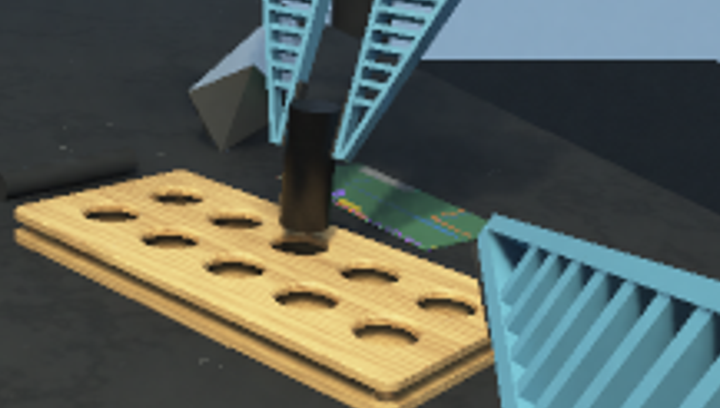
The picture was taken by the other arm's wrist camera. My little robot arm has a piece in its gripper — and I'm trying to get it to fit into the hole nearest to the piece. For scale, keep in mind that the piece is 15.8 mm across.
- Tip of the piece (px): (304, 224)
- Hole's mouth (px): (300, 243)
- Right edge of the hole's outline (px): (328, 245)
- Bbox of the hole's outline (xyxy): [271, 233, 328, 254]
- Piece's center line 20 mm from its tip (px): (309, 163)
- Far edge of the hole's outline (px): (300, 233)
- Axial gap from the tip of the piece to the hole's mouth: 6.8 mm
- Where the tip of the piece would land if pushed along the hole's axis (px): (302, 244)
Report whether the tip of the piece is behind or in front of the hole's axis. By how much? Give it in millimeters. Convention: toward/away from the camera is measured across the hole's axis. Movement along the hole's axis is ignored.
Can't tell exactly from this view: somewhere between 9.0 mm in front and 4.0 mm behind. I'd look again from closer, or from another side.
